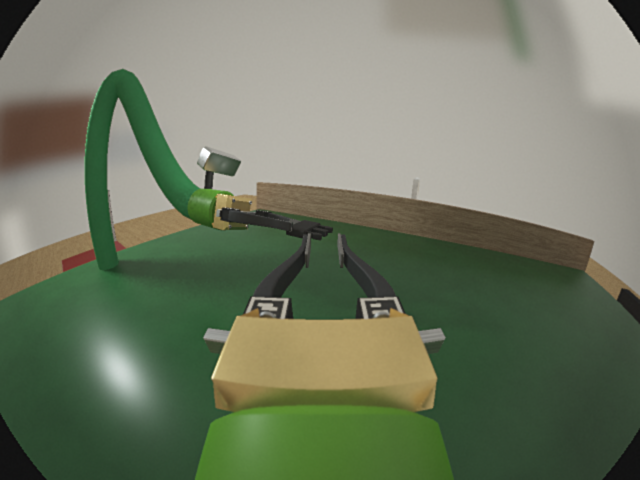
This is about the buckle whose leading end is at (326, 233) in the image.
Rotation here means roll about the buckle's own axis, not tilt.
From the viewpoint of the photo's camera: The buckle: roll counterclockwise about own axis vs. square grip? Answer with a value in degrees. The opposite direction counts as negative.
13

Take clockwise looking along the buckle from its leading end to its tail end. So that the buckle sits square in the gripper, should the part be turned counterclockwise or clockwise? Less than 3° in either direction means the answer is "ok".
clockwise

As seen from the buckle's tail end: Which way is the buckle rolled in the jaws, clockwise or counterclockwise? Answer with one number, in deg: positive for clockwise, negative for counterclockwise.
13
